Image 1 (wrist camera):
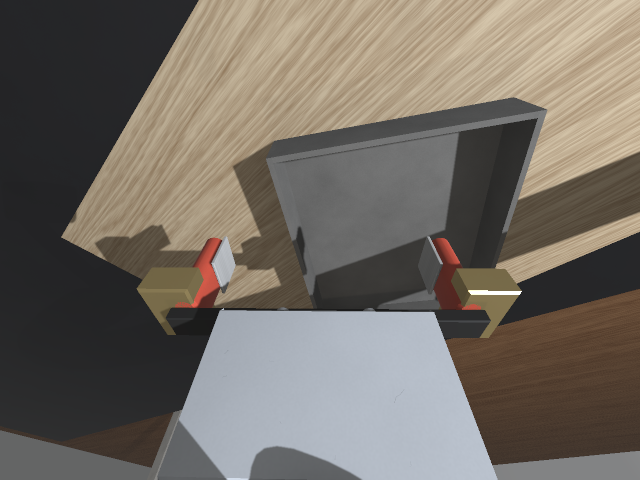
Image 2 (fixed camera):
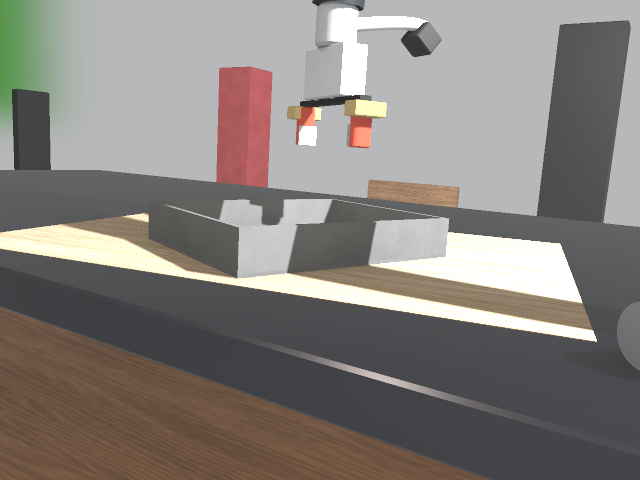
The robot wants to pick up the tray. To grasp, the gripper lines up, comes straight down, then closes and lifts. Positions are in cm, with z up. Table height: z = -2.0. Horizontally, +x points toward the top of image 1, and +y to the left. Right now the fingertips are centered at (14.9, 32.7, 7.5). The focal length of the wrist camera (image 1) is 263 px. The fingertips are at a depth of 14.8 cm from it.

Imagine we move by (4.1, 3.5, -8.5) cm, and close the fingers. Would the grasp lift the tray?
No.

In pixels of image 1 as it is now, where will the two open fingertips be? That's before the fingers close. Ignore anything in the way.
(204, 130) and (352, 129)

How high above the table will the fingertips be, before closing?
1.0 cm

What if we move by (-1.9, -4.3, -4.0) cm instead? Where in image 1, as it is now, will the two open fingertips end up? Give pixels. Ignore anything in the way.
(311, 235) and (459, 235)

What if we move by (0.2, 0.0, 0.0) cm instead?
(231, 248) and (422, 249)

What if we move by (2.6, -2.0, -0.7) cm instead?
(263, 206) and (469, 206)

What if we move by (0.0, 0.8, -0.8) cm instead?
(222, 242) and (404, 242)

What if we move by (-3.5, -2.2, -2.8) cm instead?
(283, 262) and (430, 263)

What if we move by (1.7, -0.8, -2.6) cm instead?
(250, 202) and (429, 202)

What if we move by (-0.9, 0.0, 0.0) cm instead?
(234, 262) and (418, 263)

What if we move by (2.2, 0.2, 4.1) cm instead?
(184, 278) and (460, 279)
